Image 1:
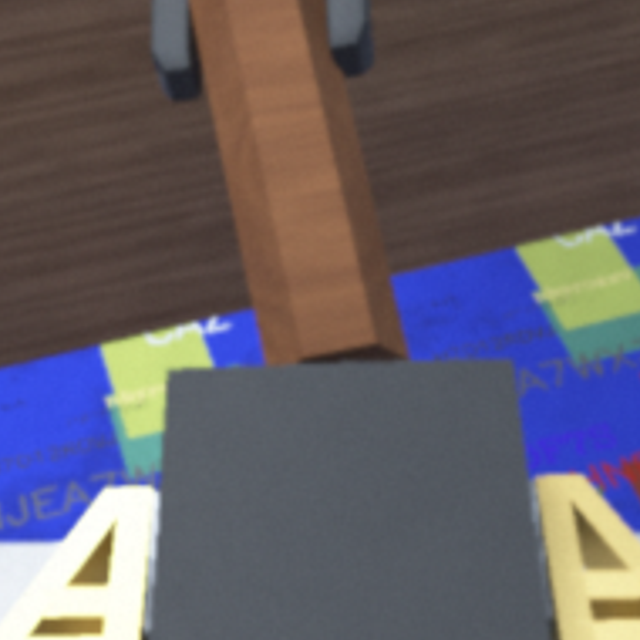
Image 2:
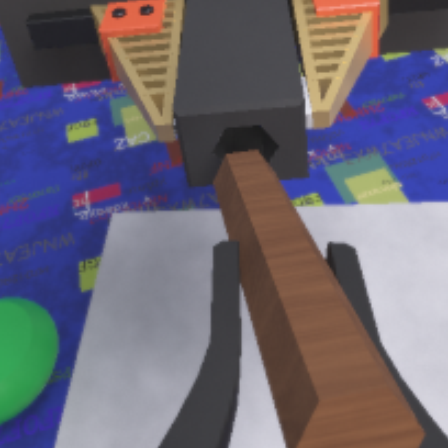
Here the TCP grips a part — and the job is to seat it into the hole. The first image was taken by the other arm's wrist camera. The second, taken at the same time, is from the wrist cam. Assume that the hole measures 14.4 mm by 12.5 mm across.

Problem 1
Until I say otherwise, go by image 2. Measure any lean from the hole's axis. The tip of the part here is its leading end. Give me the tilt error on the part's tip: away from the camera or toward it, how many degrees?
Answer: Away from the camera, 22°
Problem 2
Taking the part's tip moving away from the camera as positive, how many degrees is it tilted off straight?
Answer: 22°
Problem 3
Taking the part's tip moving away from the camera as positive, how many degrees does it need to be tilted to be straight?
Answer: -22°
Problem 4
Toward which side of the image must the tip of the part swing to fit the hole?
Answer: Right
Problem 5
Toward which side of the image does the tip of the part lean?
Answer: Left
